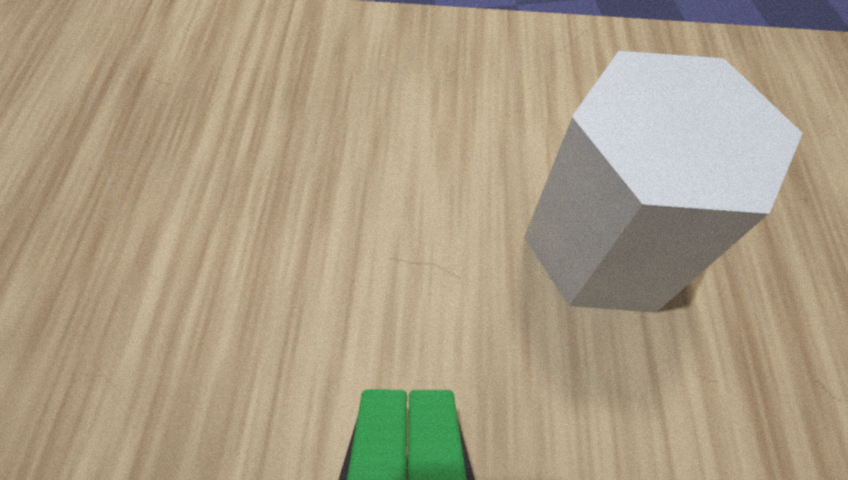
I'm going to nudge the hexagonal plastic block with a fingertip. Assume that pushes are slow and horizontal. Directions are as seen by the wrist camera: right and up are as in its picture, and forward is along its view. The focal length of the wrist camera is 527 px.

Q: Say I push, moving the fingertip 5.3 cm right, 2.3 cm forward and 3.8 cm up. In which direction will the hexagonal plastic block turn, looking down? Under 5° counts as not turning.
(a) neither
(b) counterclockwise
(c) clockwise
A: b

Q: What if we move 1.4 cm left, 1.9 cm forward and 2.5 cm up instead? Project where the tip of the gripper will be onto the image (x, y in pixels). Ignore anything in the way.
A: (347, 276)
